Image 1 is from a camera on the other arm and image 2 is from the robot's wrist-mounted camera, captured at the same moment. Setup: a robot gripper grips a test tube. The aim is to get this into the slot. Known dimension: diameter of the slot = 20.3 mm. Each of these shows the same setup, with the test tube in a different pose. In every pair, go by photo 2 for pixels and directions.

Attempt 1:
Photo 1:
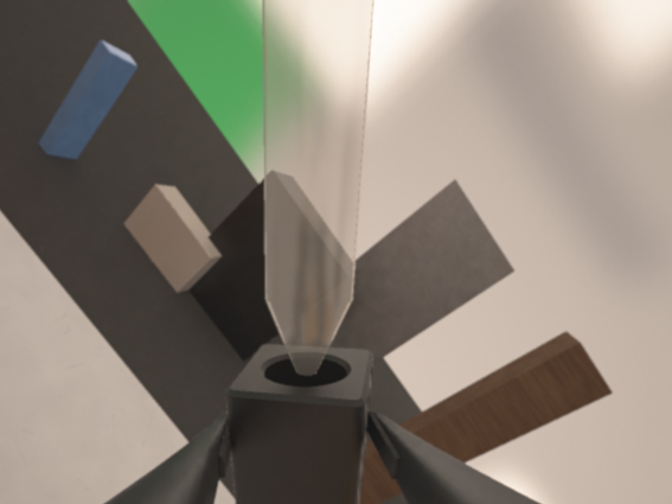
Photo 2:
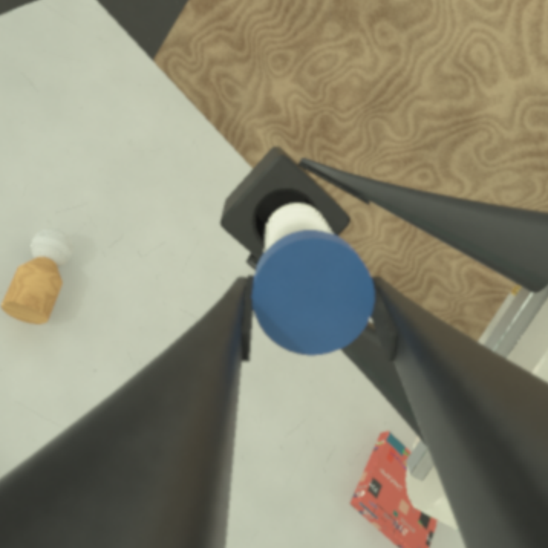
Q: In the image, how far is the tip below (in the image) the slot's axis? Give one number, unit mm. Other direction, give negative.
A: 1.5

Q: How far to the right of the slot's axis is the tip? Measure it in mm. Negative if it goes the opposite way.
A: 2.8
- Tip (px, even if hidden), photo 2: (294, 226)

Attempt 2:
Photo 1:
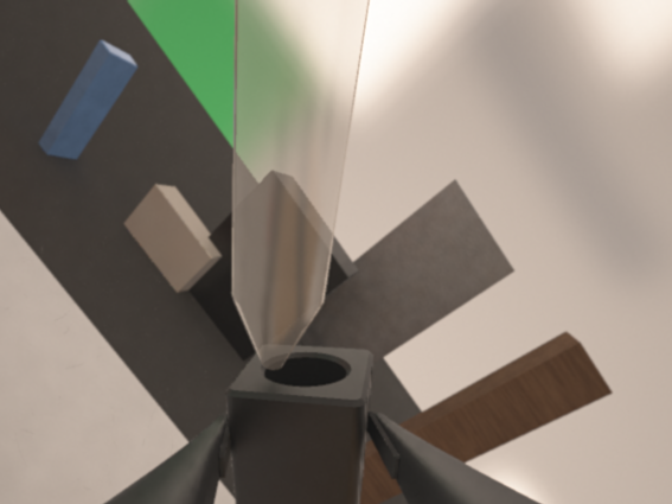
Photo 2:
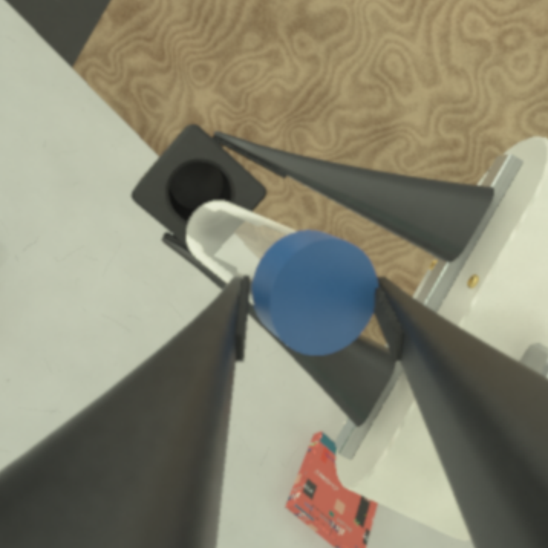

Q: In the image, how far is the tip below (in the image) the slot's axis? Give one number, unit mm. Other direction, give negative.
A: 9.1

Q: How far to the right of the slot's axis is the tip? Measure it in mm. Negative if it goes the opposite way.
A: 0.0
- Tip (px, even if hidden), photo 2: (202, 224)

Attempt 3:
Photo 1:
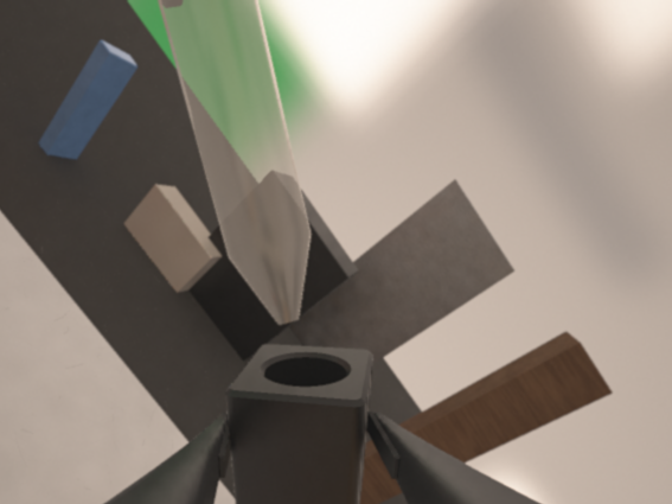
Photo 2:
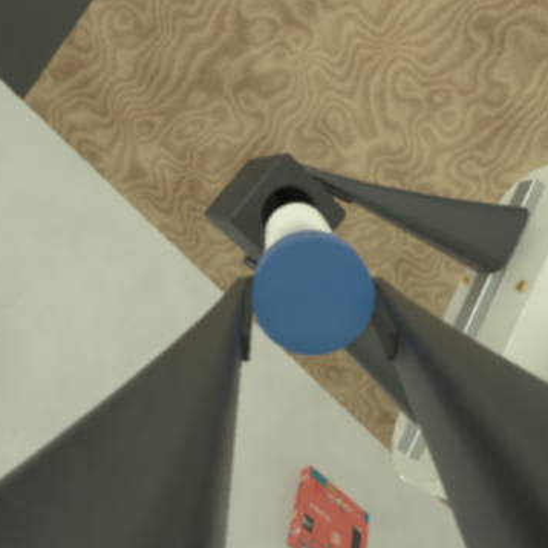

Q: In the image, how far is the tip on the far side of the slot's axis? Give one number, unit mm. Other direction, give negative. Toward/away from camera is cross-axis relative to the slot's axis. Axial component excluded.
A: -2.7

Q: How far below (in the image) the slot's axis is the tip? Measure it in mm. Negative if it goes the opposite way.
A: 3.2
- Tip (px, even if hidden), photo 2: (294, 226)

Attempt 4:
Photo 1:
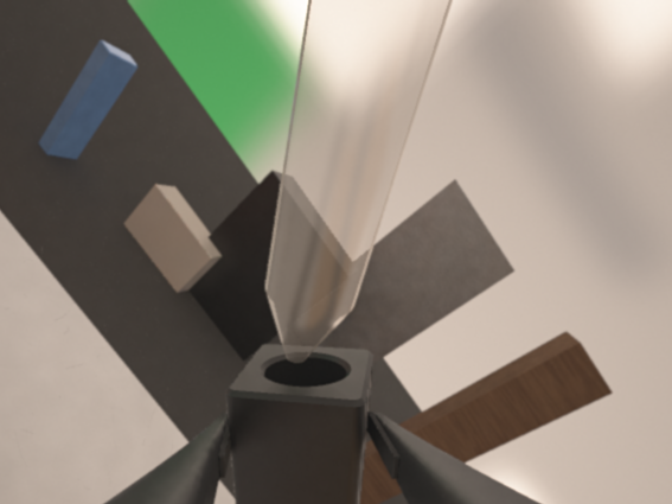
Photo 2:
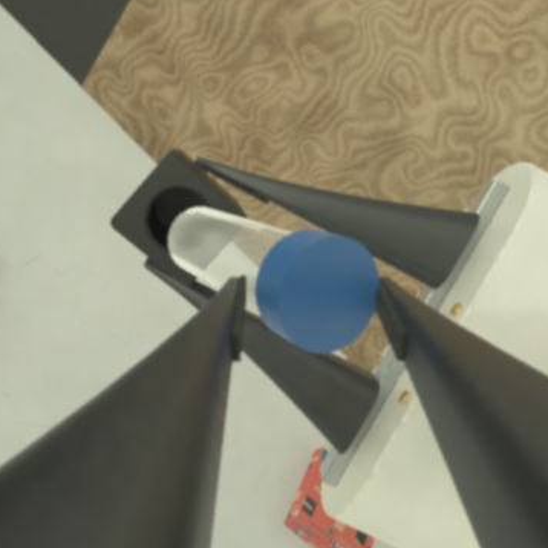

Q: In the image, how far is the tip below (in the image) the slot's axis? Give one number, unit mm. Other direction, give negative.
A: 2.8

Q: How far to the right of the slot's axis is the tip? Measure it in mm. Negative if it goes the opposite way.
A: 0.0
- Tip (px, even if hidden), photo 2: (180, 231)

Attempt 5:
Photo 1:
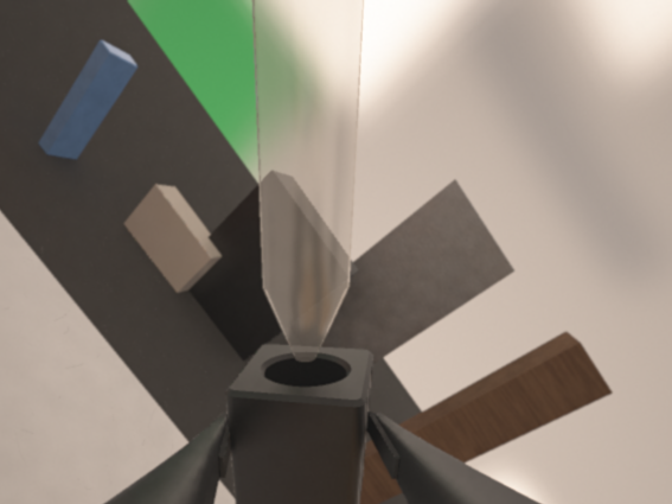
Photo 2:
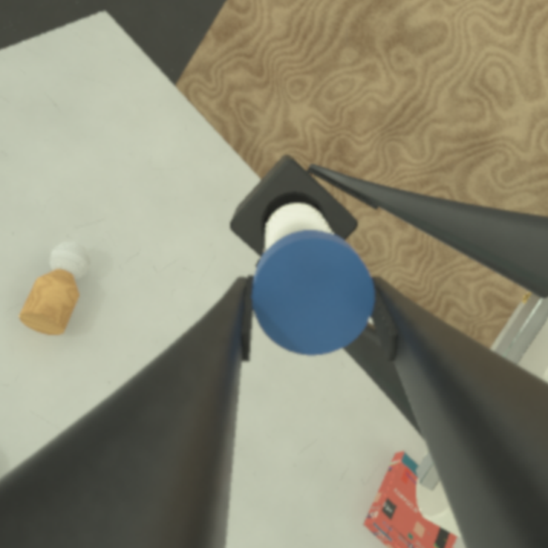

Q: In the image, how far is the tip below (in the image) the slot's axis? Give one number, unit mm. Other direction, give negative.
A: 0.0

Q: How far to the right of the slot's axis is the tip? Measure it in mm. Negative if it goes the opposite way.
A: 0.0
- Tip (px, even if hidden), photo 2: (294, 226)

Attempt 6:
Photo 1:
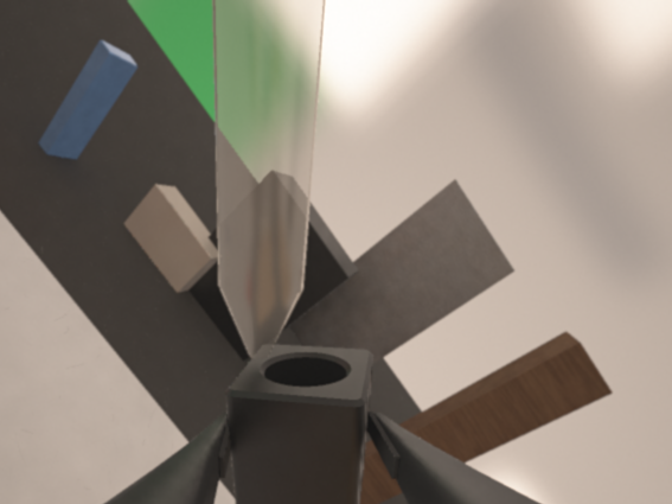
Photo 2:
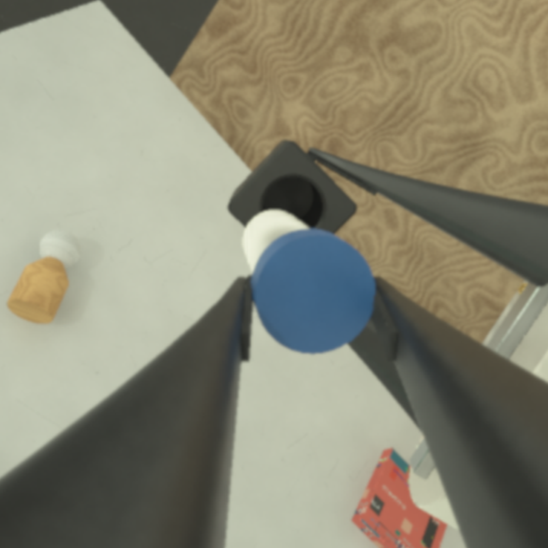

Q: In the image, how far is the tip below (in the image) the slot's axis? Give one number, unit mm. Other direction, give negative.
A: 8.3

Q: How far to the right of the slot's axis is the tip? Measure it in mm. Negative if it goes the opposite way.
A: -8.3
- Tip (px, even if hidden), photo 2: (268, 234)
